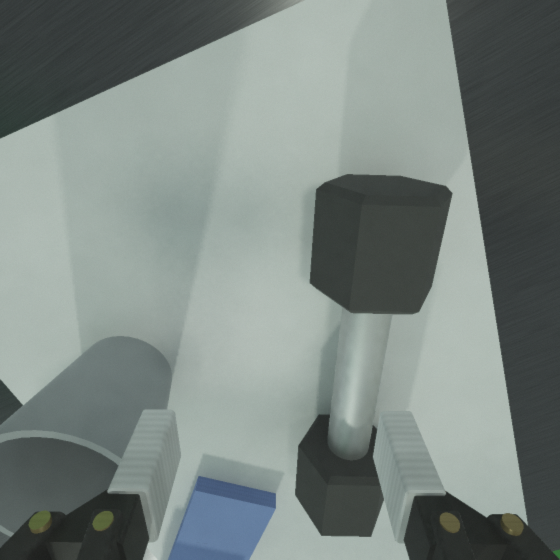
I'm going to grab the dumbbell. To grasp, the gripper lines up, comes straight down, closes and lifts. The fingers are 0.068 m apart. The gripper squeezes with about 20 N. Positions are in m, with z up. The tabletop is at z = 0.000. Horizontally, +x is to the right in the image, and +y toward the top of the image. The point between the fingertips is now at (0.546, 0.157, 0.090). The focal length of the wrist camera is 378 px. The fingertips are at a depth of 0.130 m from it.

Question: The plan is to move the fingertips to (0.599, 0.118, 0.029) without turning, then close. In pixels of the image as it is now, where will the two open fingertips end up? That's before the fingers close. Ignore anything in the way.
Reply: (312, 397) and (440, 398)

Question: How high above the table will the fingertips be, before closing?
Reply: 0.029 m

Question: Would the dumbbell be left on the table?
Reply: Yes.
